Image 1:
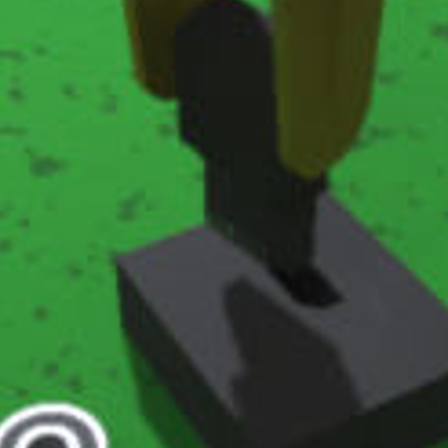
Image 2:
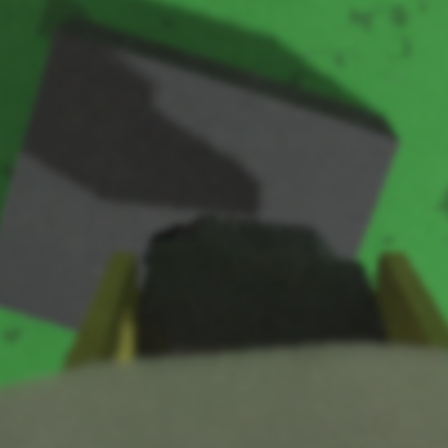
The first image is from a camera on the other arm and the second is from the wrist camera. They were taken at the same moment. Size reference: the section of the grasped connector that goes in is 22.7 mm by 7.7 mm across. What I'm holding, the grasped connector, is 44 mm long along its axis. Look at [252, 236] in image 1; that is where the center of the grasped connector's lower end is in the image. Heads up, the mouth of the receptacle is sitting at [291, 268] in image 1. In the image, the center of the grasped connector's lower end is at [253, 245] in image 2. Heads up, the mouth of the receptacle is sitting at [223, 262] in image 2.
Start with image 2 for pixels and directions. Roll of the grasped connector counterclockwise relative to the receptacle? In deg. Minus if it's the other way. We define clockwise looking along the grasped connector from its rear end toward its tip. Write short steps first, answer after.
Across its tip, its midline runs from [172, 237] to [332, 253]
Matched to the receptacle, that would run from [176, 221] to [328, 269]
So it's rolled about 12° counterclockwise
Final answer: +12
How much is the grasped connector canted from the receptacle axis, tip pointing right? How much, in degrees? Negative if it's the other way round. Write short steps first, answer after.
Tip at [253, 245]
30 mm back along its center line: [257, 328]
If it were straight, that would be at [257, 328]
The difference has a component of 0.0 px left
At about 8.6 px/mm, that's 0.0 / 8.6 = 0.0 mm
Its rear end leans asin(0.0 / 30) = 0° that way
Final answer: 0
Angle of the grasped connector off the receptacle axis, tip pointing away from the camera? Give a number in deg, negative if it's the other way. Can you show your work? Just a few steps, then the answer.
If it were straight, the grasped connector would be seen about 19° from end-on
It's seen about 19° from end-on
Its rear end leans 19 - 19 = 0°
Final answer: 0
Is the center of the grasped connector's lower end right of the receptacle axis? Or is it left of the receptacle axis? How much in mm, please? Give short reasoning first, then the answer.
Tip at [253, 245], receptacle at [223, 262]
Gap along the axis ≈ 8.9 mm
Pushed straight in, it lands at [251, 226]
Its miss has a component of 29.6 px right
Scale that way ≈ 6.72 px/mm
Offset = 29.6 / 6.72 = 4.4 mm
Final answer: Right, 4.4 mm
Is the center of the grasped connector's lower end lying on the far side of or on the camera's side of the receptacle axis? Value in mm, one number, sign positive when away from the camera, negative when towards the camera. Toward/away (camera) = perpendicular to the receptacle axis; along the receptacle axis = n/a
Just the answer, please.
-5.6
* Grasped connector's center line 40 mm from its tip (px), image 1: [251, 41]
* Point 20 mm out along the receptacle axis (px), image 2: [222, 312]
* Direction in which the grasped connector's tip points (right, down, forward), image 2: [0.00, -0.32, 0.95]
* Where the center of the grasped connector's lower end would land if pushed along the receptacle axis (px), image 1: [252, 274]
